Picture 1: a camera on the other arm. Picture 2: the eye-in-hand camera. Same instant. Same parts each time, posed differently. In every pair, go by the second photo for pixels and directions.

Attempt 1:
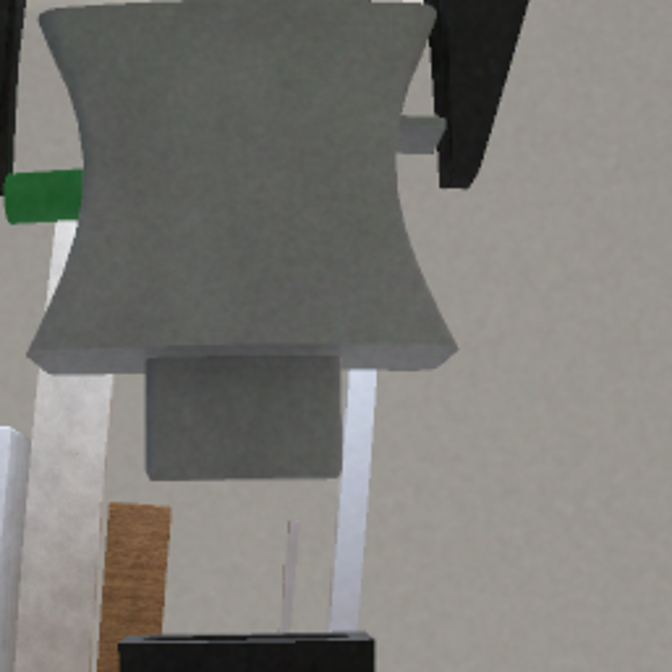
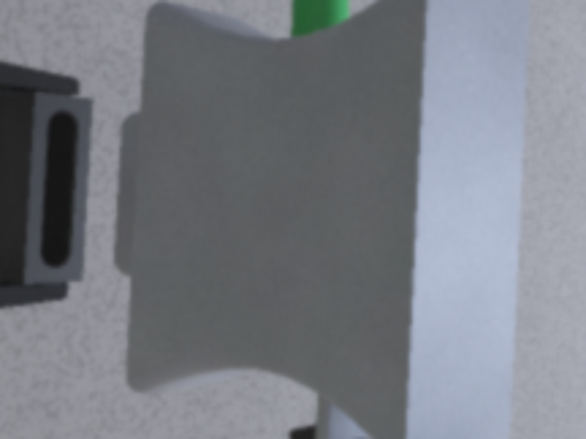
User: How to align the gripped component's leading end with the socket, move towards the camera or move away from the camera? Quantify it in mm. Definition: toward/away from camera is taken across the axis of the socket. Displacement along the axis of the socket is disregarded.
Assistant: 0.0 mm
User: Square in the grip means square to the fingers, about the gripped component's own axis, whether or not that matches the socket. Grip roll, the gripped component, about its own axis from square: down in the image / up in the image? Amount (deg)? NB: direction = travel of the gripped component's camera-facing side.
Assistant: 0°
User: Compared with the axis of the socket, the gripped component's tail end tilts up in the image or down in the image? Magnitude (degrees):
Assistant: 0°
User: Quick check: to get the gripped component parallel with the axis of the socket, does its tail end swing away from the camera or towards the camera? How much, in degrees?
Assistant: 0°
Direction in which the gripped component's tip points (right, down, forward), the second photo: [-0.74, -0.02, 0.67]

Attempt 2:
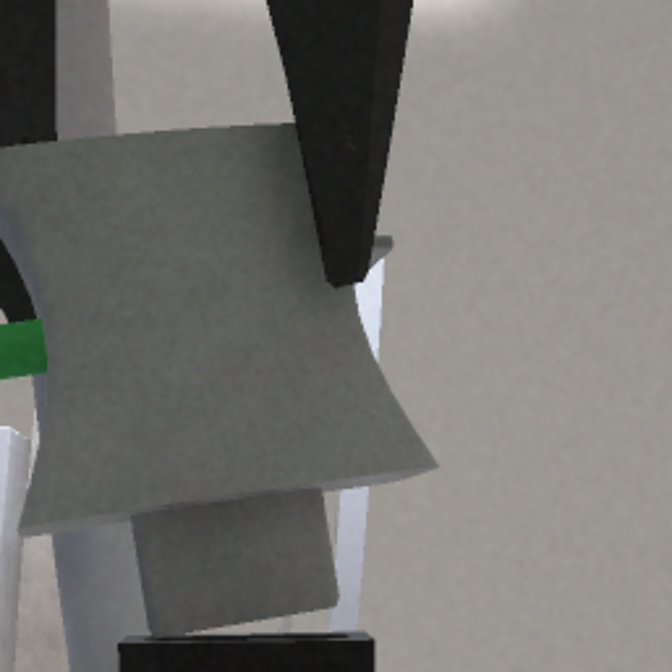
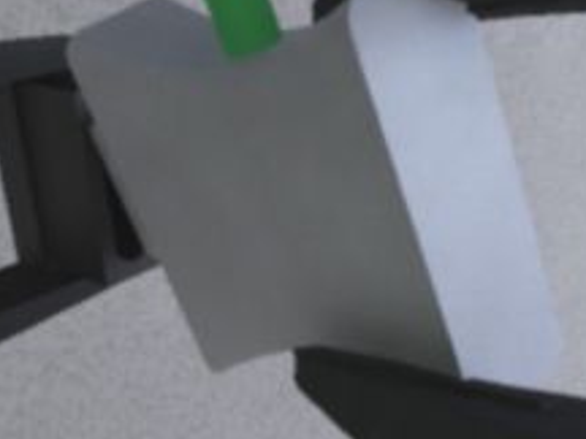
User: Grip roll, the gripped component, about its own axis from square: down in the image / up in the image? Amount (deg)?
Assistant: Down, 31°
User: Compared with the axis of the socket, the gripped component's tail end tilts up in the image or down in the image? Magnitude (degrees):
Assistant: Up, 8°
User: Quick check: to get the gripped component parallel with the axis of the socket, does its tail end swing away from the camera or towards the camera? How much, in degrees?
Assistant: Away, 3°
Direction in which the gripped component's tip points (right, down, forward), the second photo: [-0.74, -0.02, 0.67]

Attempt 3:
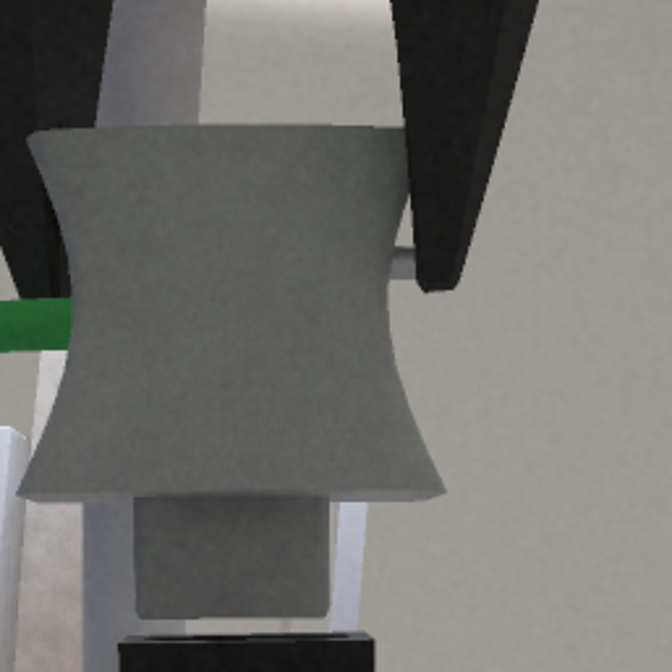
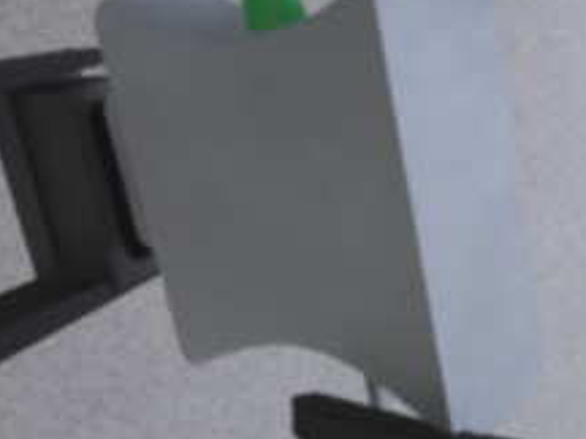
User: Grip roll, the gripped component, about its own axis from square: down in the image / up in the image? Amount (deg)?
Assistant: Down, 22°
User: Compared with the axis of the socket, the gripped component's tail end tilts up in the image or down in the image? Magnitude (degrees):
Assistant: 0°
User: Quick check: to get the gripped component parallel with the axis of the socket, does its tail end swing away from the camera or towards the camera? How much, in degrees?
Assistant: Towards, 2°
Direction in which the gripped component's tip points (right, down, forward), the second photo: [-0.73, -0.05, 0.68]
